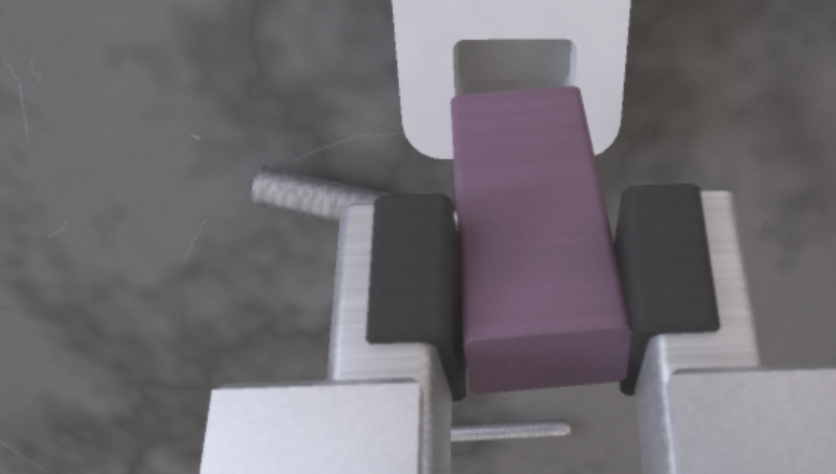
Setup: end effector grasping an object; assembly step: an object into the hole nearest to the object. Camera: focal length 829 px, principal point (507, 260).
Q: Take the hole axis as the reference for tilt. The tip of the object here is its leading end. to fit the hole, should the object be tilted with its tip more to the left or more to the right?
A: right

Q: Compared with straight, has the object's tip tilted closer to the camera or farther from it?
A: Closer to the camera.

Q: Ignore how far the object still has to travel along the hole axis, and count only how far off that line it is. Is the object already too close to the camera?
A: Yes

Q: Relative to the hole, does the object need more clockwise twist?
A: Yes.

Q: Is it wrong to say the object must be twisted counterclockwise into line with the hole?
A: Yes
